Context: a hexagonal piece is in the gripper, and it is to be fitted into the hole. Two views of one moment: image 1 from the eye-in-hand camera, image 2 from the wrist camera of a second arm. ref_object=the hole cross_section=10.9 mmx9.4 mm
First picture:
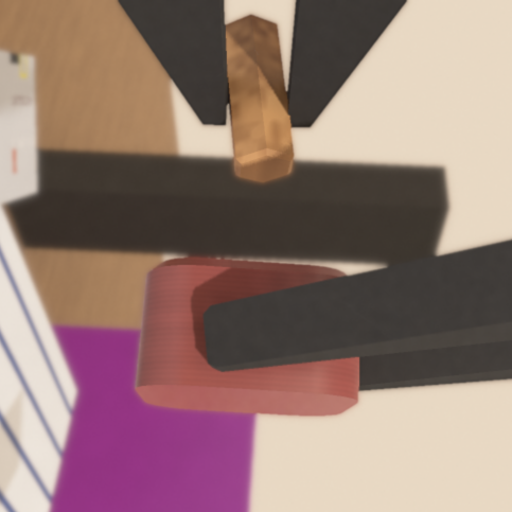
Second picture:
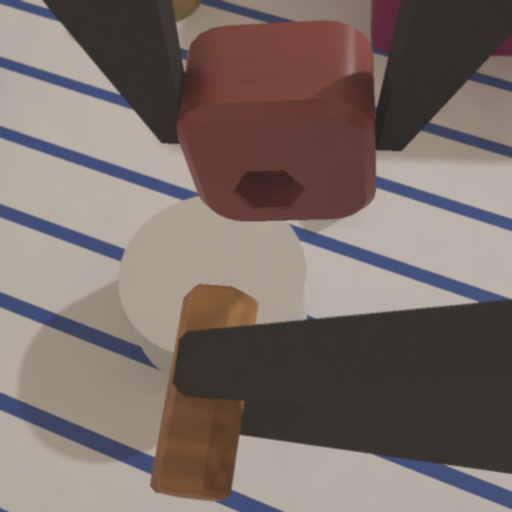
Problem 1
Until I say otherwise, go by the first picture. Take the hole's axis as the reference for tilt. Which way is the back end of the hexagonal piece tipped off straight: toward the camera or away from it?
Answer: The back end is tipped away from the camera.
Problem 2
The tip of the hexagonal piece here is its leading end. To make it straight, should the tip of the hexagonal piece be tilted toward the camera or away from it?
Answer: The tip should be tilted 6° away from the camera.
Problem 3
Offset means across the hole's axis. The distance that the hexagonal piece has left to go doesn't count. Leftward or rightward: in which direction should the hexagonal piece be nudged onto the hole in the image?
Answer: Leftward
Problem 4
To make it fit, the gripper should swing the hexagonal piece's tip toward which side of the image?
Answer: Left
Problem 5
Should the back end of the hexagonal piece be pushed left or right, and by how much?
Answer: Right, 8°
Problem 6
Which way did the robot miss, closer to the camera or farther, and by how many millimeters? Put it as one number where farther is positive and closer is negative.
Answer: +4.7 mm
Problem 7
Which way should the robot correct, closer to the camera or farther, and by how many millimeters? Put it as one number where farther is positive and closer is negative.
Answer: -4.7 mm
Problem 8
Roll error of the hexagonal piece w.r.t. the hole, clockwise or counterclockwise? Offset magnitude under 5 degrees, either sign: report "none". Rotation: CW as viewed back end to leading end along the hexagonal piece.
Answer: none
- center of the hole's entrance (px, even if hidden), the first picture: (221, 288)
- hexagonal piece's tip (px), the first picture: (264, 169)
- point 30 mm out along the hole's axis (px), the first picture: (234, 97)
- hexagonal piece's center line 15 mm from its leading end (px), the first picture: (255, 88)
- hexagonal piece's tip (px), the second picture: (221, 294)
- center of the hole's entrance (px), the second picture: (269, 191)
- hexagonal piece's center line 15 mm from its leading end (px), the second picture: (203, 405)
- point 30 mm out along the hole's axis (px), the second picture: (257, 375)
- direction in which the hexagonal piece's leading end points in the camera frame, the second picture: [0.12, -0.93, 0.34]
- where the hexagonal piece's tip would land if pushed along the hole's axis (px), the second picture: (233, 170)
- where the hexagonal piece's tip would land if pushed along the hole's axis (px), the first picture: (257, 298)
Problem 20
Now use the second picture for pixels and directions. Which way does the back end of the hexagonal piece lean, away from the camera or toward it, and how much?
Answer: Away from the camera, 9 degrees.
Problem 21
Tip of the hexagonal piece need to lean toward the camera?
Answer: No
